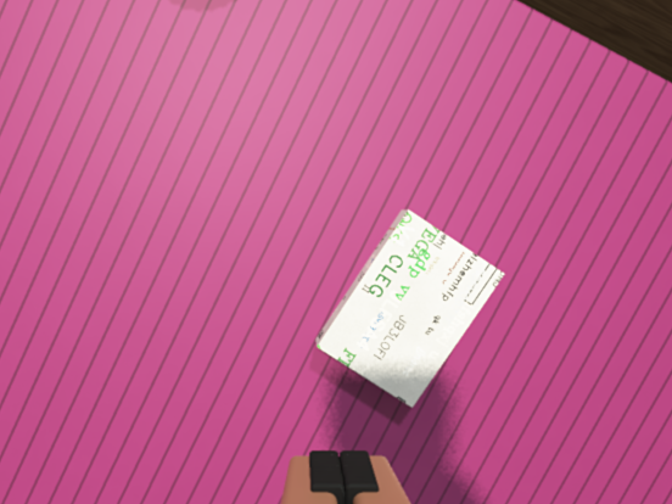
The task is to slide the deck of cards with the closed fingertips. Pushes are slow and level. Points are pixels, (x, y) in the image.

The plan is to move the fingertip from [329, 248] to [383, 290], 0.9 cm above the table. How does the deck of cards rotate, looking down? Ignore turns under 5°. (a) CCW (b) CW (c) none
c
